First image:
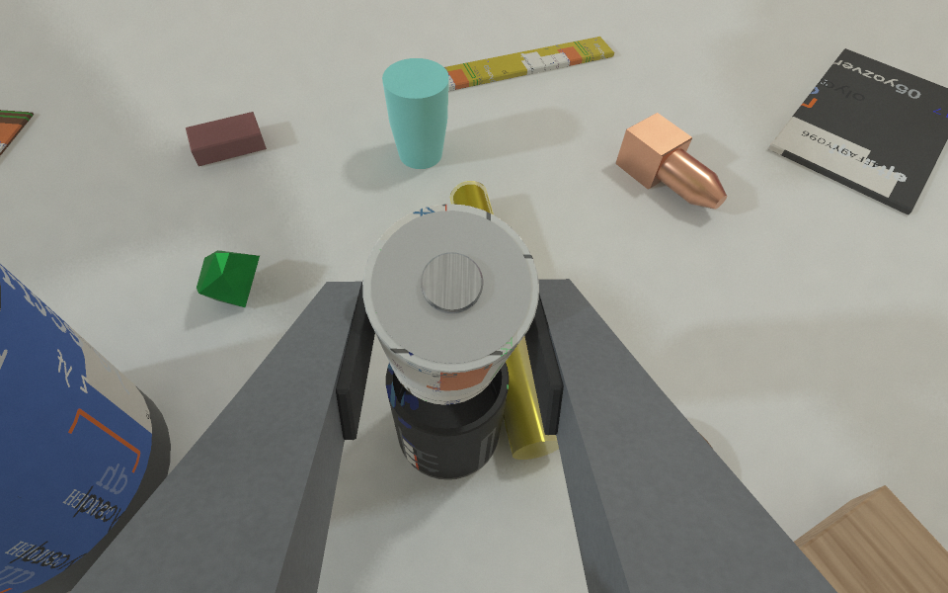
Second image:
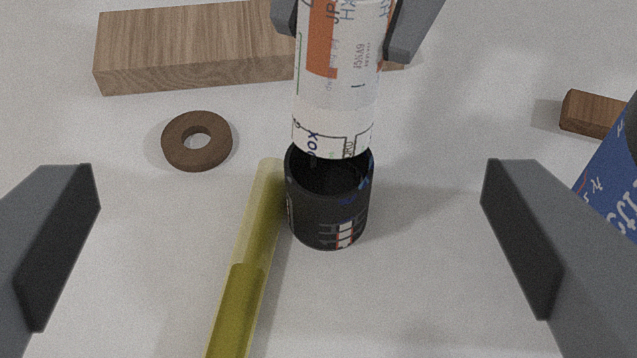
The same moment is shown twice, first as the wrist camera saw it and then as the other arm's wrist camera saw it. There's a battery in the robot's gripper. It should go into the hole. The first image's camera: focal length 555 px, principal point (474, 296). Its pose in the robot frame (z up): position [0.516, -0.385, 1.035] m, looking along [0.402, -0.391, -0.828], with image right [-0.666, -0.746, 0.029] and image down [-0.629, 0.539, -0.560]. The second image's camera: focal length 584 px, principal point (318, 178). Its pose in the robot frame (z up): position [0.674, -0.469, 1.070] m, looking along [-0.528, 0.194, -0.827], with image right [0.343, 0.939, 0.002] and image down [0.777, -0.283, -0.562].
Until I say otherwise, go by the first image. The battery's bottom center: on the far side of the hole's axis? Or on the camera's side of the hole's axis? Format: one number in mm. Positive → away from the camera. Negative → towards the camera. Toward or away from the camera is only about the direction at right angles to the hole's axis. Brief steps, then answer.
The first image: bottom at (445, 348), hole at (447, 376)
The second image: bottom at (330, 135), hole at (329, 161)
Let g be the gap along the axis, d the offset away from the first image's camera, and s the offset to the right in the first image
s ≈ -0.3 mm
In the first image it looks 6.4 mm out along the axis: 0.44 g + 0.9 d = 6.4
In the second image it looks 8.5 mm out along the axis: 0.59 g - 0.77 d + 0.24 s = 8.5
Solving: g = 14.5 mm, d = 0.0 mm
Answer: 0.0

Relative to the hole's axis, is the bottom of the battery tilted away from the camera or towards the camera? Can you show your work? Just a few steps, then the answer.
If it were straight, the battery would be seen about 29° from end-on
It's seen about 11° from end-on
Its upper end leans 29 - 11 = 18° towards the camera, so its bottom points away from the camera
Answer: away
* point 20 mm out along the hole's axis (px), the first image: (446, 336)
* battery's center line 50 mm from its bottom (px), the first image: (451, 283)
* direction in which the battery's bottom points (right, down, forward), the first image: [-0.07, 0.28, 0.96]
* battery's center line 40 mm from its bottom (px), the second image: (343, 18)
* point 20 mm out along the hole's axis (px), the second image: (330, 125)
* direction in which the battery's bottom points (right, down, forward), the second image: [-0.08, 0.78, 0.62]
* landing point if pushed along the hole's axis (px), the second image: (329, 162)
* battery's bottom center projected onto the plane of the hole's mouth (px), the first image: (446, 375)
